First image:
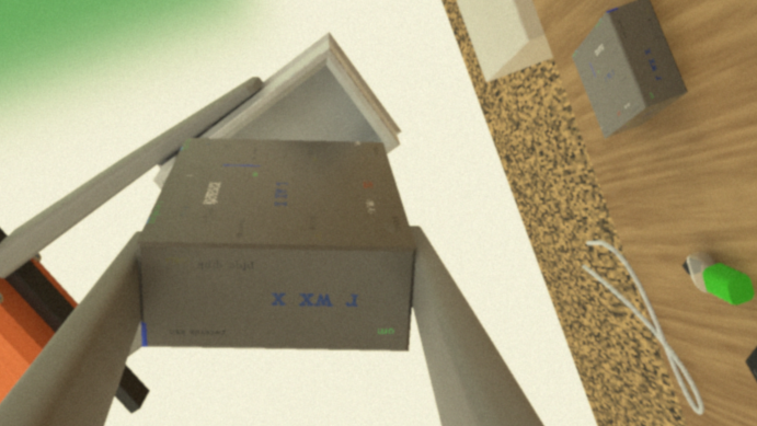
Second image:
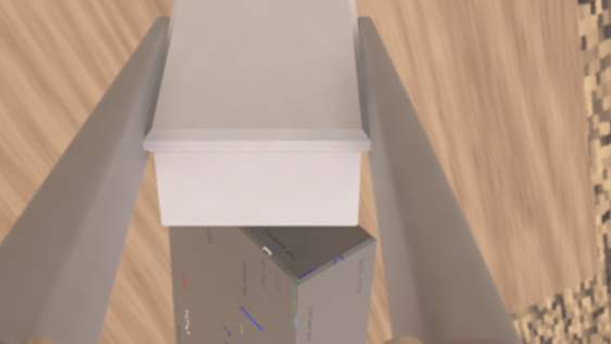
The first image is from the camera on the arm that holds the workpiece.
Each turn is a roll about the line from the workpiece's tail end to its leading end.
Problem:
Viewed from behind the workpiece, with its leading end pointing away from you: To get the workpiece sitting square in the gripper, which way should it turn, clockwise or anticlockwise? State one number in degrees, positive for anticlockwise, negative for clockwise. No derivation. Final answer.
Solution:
2.5
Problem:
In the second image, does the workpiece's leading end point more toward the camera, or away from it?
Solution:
toward
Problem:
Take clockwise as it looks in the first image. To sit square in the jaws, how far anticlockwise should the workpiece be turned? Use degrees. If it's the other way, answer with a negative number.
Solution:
2.5
